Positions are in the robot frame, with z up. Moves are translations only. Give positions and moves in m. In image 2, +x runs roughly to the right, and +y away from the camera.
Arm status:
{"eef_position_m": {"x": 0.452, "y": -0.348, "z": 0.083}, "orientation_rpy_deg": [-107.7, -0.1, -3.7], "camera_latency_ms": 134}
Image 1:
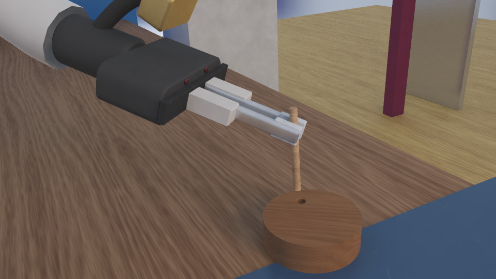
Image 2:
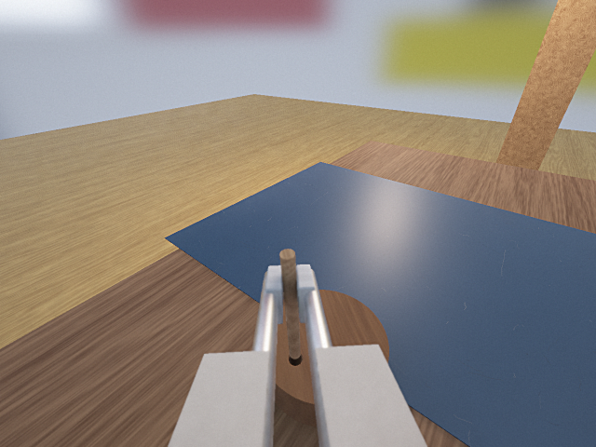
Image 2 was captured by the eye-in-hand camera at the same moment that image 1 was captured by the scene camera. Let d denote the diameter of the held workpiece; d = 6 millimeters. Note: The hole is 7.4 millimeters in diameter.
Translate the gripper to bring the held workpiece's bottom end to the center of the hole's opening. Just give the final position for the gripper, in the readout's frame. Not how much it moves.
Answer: {"x": 0.452, "y": -0.345, "z": 0.073}
